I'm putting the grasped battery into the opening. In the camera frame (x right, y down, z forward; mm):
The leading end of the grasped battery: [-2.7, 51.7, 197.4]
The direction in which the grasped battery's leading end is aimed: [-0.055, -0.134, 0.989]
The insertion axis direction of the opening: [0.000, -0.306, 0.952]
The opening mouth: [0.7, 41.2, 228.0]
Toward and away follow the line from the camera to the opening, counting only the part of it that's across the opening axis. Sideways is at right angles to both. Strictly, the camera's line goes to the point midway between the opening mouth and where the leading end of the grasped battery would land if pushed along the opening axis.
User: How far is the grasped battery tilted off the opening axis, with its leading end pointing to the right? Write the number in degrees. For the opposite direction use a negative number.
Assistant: -3

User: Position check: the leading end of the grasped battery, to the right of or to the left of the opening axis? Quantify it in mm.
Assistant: left, 3 mm

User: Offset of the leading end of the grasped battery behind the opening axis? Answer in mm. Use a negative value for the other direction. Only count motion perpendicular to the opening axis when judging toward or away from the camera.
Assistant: 1

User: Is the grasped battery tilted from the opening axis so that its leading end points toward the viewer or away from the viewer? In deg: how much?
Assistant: away, 10°
